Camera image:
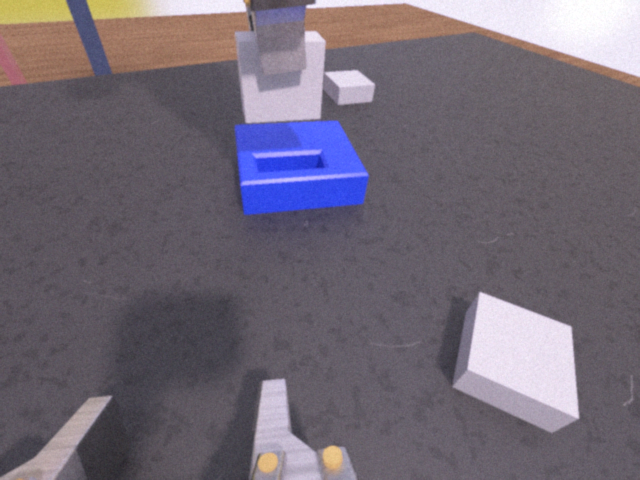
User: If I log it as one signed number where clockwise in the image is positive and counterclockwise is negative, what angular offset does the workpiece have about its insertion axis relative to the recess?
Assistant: -3°
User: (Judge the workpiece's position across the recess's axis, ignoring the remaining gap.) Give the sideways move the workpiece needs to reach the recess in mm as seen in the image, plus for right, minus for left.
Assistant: +5 mm
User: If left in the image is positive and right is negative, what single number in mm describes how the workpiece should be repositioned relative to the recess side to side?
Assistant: -5 mm
